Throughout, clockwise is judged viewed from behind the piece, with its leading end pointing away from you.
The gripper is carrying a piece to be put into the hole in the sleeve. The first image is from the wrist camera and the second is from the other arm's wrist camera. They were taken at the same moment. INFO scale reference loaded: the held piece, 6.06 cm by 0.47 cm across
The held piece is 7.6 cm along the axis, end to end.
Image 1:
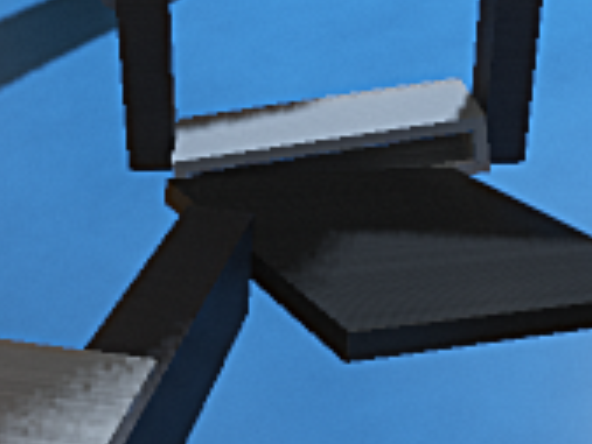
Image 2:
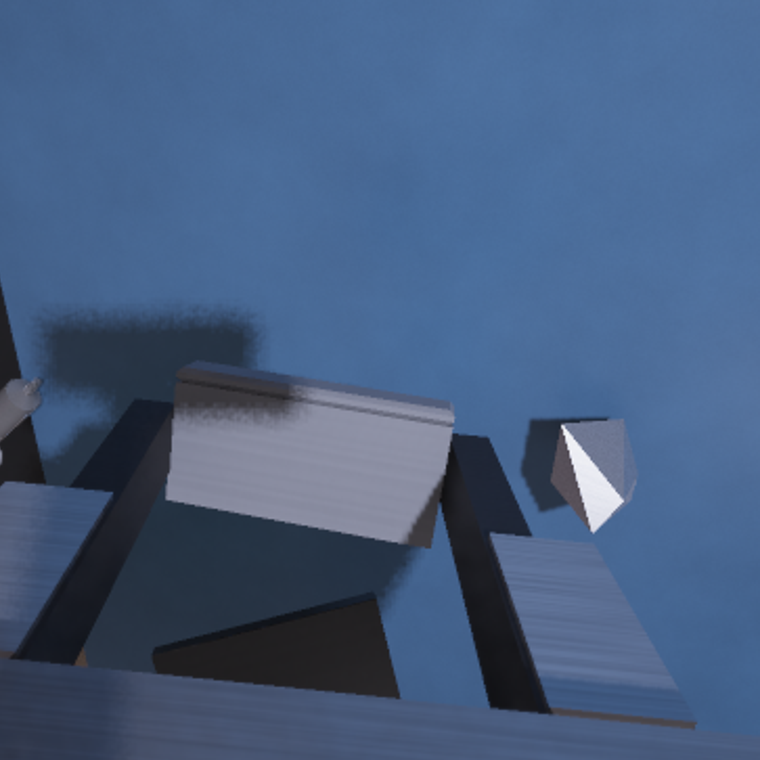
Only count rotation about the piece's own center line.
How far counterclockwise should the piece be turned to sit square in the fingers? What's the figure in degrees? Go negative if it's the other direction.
-2
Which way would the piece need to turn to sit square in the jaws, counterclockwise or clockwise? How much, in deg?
clockwise, 2°
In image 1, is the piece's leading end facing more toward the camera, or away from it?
away
